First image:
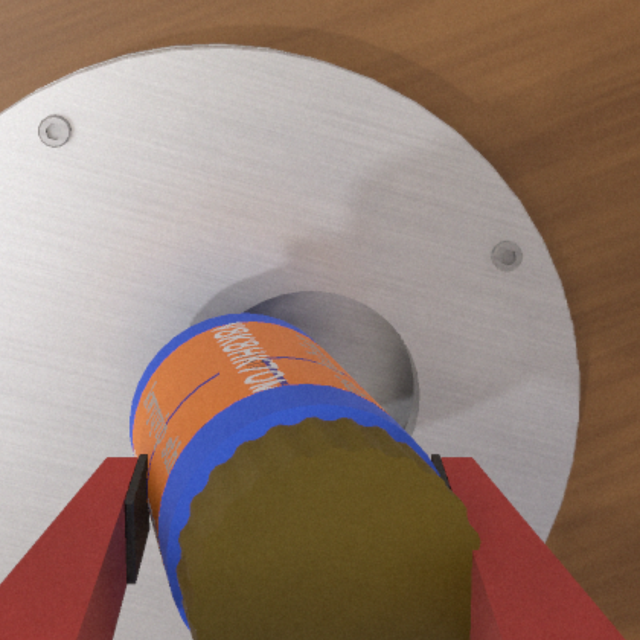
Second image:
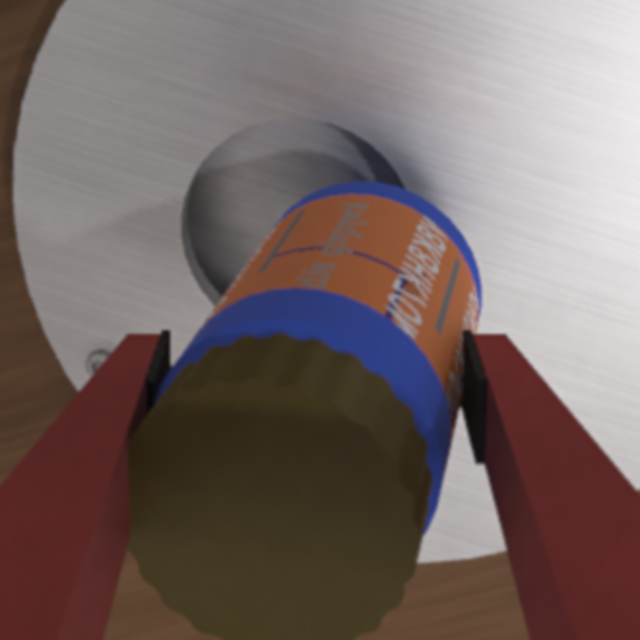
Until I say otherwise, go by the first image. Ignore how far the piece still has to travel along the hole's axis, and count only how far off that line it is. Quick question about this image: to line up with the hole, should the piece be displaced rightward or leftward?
It should be displaced rightward.

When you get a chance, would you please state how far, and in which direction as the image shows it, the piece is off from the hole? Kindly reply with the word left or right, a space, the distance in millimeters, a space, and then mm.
left 13.2 mm

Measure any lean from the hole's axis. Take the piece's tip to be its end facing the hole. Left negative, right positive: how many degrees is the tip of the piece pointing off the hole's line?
-7°

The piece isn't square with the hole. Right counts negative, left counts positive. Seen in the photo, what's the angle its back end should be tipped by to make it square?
7°

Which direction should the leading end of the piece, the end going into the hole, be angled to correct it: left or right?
right

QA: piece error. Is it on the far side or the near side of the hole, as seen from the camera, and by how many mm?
Near side, 6.6 mm

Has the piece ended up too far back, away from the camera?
No
